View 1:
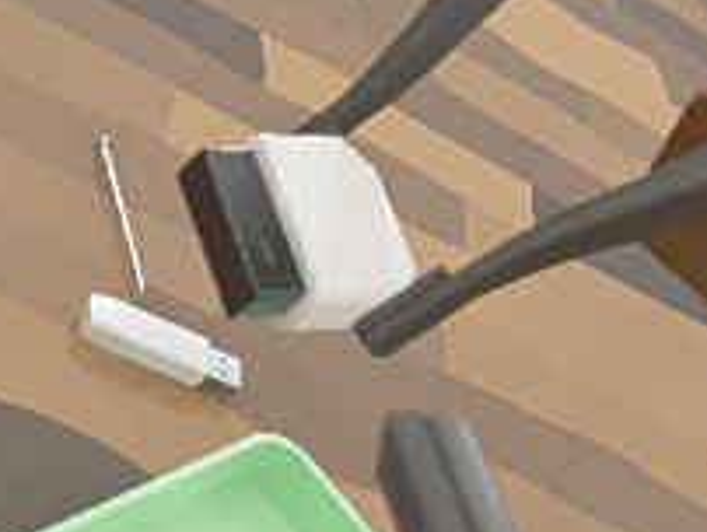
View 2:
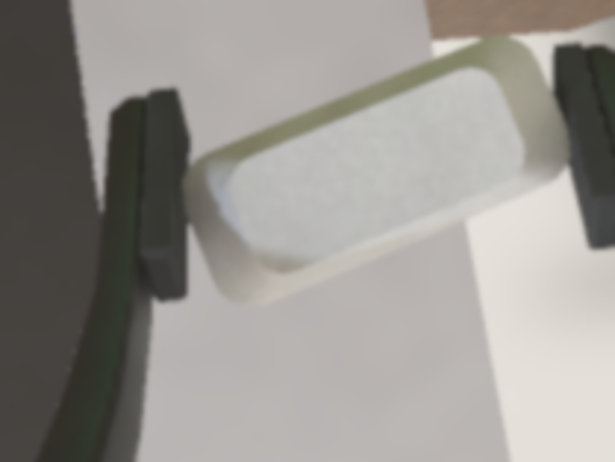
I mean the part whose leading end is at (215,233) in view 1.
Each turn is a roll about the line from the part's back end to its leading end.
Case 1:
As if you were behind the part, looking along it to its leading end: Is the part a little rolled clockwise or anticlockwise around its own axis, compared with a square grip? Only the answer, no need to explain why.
Anticlockwise

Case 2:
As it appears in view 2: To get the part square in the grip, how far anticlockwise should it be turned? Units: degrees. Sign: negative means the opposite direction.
-16

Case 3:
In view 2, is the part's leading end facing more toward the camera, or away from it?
Away

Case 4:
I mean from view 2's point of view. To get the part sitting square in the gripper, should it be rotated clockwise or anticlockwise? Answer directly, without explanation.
Clockwise

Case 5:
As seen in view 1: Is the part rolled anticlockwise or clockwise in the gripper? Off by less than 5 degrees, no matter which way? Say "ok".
Clockwise

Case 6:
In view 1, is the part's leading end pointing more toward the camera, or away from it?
Toward
